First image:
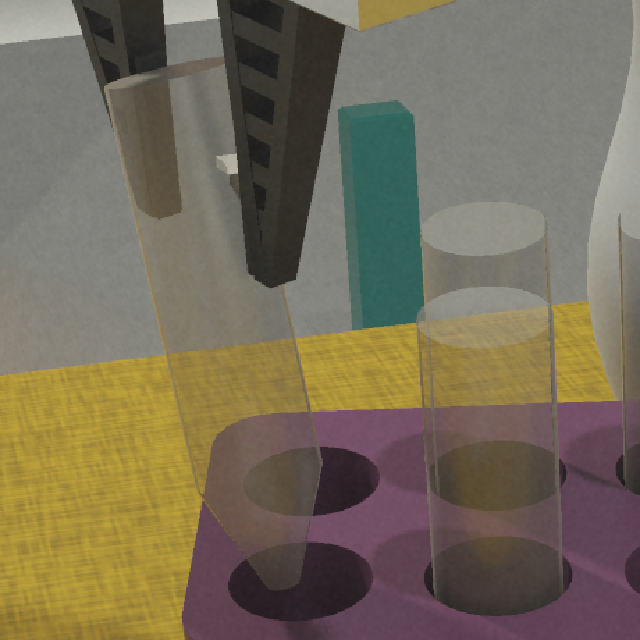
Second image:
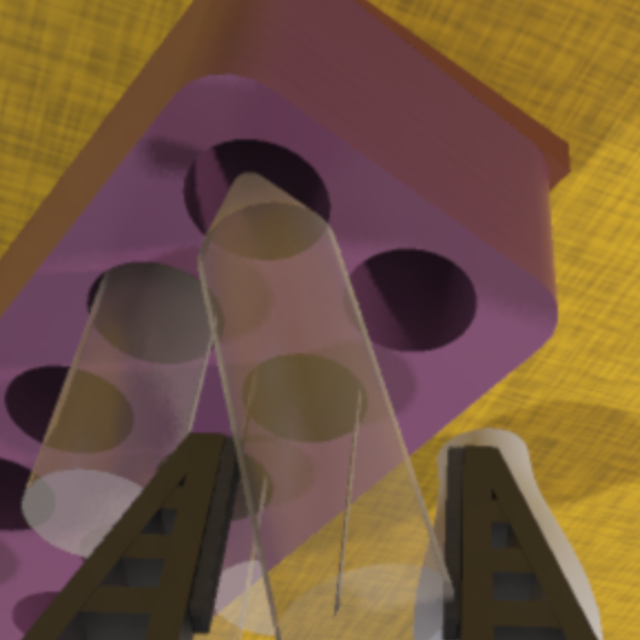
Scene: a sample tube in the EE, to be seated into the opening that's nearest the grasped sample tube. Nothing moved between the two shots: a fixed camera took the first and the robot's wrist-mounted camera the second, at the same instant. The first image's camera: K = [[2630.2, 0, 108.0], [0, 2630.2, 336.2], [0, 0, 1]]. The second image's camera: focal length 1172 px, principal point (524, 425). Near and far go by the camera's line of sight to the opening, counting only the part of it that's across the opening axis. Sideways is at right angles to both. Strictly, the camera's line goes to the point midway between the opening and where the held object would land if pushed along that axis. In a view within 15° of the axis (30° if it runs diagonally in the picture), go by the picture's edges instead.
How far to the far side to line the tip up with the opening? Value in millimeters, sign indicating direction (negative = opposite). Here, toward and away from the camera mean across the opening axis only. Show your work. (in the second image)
The second image: tip at (249, 186), opening at (257, 202)
The first image: tip at (283, 584), opening at (300, 580)
Let g be the gap along the axis, d the offset away from the second image's camera, and s the offset to the right in the second image
s ≈ -1.6 mm
In the second image it looks -1.9 mm out along the axis: 0.59 g + 0.81 d + 0.01 s = -1.9
In the first image it looks -0.4 mm out along the axis: 0.84 g + 0.15 d + 0.52 s = -0.4
Solving: g = 1.1 mm, d = -3.1 mm
=> +3.1
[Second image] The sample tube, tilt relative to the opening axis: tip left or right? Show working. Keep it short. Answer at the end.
Tip at (249, 186)
50 mm back along its center line: (315, 430)
If it were straight, that would be at (190, 428)
The difference has a component of 122.1 px right
At about 8.66 px/mm, that's 122.1 / 8.66 = 14.1 mm
Its back end leans asin(14.1 / 50) = 16° that way, so its tip points left
=> left
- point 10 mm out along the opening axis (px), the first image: (295, 523)
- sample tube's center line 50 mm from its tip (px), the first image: (211, 260)
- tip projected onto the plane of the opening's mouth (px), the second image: (250, 182)
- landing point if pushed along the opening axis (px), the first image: (284, 590)
